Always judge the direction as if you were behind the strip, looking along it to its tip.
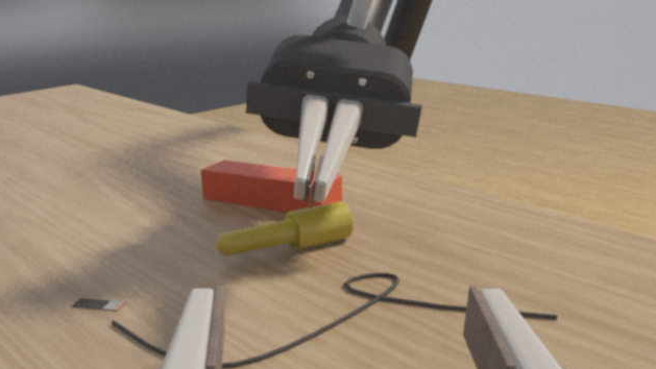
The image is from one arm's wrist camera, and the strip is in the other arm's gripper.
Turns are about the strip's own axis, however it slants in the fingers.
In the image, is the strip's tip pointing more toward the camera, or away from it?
Toward

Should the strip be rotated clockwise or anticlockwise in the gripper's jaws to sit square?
Anticlockwise

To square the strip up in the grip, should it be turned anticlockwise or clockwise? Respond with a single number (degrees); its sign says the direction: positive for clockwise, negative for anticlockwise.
-9.6
